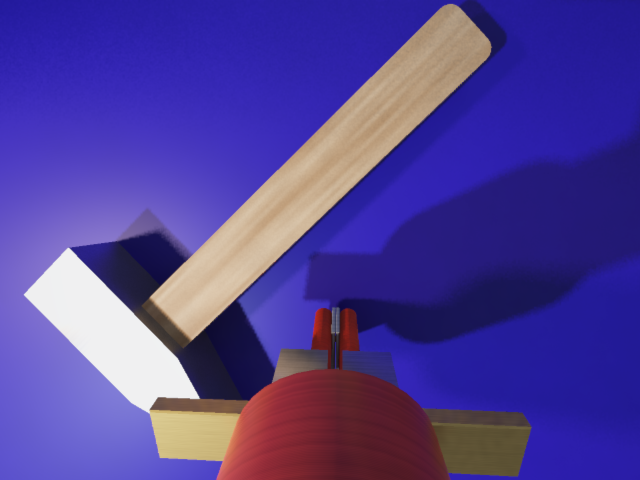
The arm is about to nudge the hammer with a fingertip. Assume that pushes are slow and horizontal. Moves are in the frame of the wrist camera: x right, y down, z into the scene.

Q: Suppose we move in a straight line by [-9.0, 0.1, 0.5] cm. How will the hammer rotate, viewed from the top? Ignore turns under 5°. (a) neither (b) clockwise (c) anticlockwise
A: a
